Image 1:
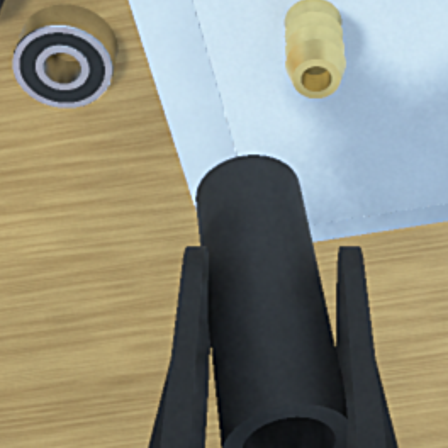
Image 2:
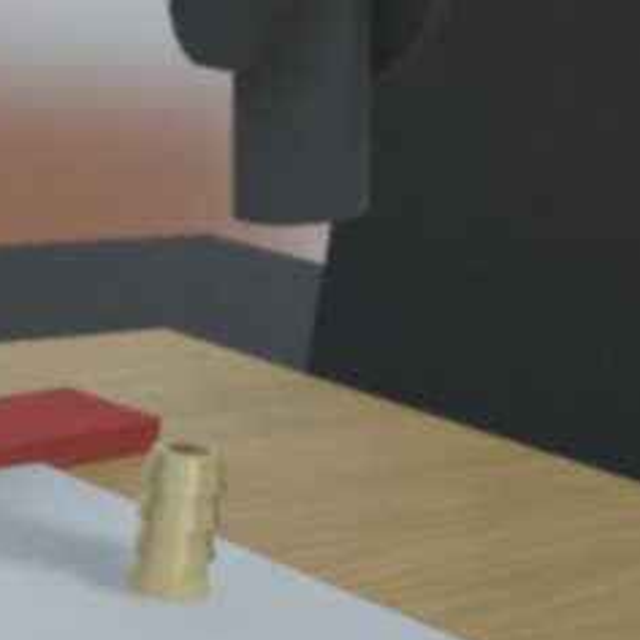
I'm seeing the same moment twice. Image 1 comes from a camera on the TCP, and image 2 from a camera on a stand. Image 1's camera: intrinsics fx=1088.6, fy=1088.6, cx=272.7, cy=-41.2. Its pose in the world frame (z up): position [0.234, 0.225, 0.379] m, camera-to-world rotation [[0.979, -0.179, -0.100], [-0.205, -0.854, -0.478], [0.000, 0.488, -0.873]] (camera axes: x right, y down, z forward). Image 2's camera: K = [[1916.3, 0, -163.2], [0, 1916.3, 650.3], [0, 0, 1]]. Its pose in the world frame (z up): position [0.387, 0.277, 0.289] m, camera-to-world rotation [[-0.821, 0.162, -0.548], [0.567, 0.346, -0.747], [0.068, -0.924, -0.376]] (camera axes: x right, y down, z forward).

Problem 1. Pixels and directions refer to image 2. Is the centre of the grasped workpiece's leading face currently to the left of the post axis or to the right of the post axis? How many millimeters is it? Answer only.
right, 8.9 mm
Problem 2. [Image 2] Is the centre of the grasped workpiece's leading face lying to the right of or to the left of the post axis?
right
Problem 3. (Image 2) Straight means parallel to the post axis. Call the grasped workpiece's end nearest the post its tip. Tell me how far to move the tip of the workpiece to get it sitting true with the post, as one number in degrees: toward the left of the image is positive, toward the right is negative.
8°
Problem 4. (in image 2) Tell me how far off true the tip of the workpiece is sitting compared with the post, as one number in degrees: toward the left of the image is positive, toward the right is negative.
-8°
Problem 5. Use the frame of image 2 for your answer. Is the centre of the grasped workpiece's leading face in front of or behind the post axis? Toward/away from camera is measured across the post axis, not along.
behind
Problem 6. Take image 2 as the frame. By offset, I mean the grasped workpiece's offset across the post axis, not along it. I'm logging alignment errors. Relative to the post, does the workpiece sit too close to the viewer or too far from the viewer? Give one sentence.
It sits too far from the viewer.
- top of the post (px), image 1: (316, 79)
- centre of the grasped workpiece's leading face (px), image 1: (247, 192)
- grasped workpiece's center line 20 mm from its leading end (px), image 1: (265, 299)
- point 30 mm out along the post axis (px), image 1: (323, 198)
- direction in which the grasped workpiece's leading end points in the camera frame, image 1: [-0.13, -0.53, 0.83]
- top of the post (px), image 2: (187, 449)
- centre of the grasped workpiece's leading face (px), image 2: (298, 214)
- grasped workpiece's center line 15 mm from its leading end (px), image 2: (300, 84)
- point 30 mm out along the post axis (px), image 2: (223, 201)
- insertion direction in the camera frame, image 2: [-0.07, 0.92, 0.38]
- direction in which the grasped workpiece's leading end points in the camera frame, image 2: [0.08, 0.92, 0.37]
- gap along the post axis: 28.5 mm
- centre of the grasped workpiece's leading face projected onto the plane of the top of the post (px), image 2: (262, 444)
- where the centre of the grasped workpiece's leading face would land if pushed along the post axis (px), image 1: (251, 80)
